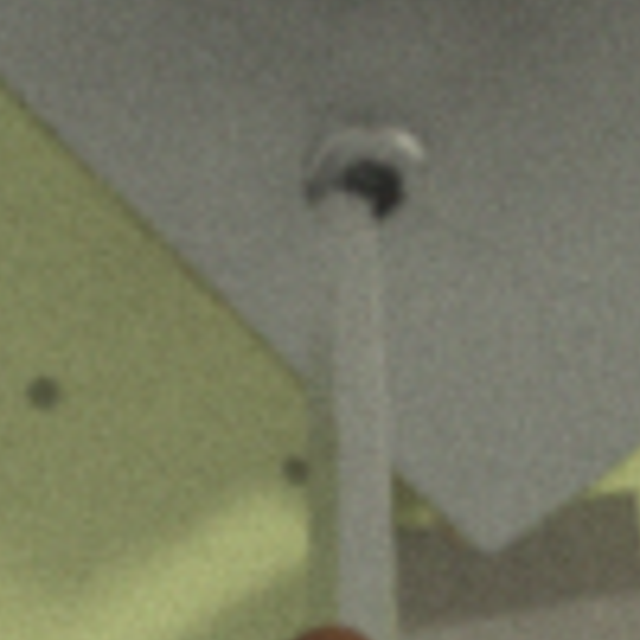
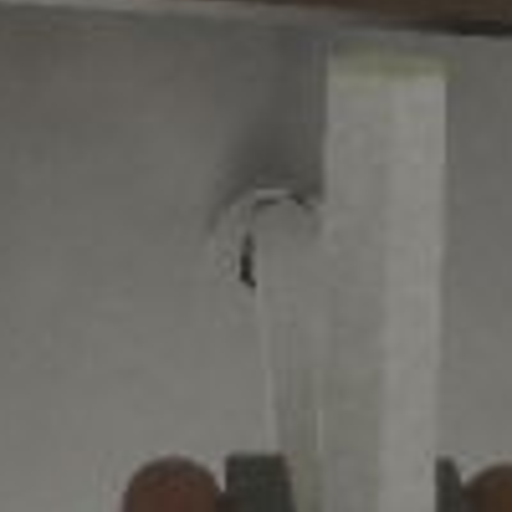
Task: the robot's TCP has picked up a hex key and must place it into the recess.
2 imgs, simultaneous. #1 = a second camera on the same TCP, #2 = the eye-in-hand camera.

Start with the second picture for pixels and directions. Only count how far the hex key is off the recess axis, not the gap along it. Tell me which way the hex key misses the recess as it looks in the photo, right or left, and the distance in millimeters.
Right, 0.8 millimeters
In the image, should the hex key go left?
Yes
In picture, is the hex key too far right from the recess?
Yes
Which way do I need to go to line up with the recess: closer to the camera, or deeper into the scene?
Deeper into the scene.
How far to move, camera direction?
2.0 mm away from the camera.
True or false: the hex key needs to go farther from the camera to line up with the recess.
True
